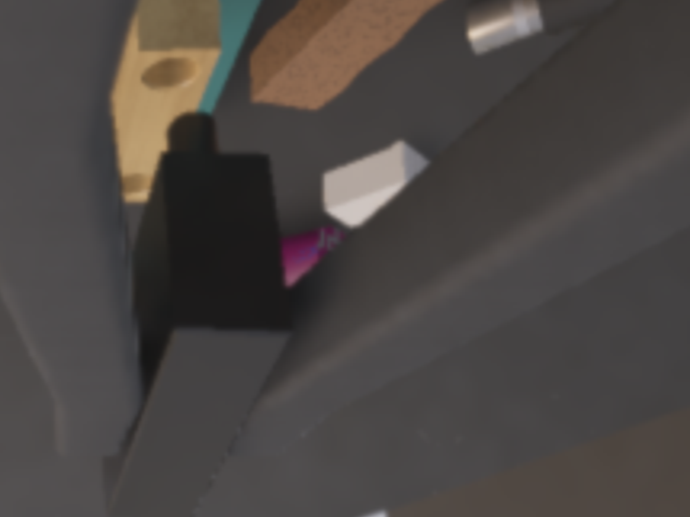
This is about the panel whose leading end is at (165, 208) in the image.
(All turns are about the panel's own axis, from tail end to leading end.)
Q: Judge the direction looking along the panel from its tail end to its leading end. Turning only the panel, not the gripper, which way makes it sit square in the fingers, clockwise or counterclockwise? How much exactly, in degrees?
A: 0 degrees
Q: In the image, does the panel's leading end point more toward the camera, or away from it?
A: away
